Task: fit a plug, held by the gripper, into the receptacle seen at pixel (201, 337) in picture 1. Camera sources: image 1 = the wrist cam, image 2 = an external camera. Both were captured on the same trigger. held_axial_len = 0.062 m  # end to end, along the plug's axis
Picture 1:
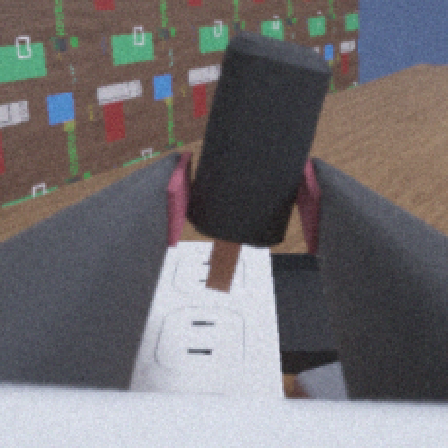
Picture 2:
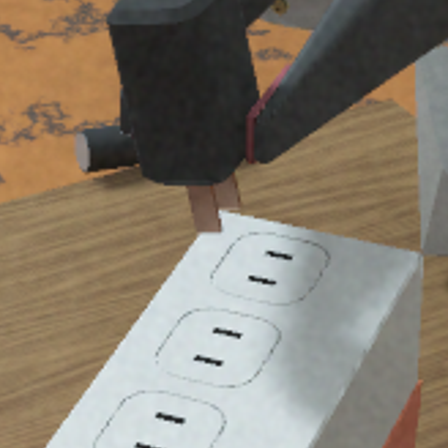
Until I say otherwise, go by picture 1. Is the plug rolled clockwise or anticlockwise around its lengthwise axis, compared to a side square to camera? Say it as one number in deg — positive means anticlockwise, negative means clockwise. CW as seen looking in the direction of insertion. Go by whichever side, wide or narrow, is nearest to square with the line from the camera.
4
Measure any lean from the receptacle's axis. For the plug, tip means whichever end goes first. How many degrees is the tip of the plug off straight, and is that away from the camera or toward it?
2°, away from the camera
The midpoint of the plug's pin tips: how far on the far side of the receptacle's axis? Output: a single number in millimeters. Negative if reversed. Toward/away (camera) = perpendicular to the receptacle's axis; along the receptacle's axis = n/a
-14.0
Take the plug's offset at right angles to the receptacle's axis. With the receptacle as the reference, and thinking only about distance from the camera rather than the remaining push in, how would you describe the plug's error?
Closer to the camera than the target
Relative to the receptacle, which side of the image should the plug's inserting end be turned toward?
Right
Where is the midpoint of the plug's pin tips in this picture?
(218, 276)
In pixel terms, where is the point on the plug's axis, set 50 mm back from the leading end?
(267, 90)
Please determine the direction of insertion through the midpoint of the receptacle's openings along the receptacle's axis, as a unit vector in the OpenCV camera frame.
[-0.03, 0.98, 0.17]
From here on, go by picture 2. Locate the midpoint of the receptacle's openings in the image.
(218, 346)
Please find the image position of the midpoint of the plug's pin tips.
(219, 220)
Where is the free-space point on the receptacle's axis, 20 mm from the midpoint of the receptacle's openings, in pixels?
(218, 276)
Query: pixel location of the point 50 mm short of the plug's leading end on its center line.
(178, 31)
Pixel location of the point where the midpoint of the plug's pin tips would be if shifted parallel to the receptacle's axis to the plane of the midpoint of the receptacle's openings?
(218, 312)
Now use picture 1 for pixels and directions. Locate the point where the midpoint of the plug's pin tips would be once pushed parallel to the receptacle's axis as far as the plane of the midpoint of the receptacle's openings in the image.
(216, 370)
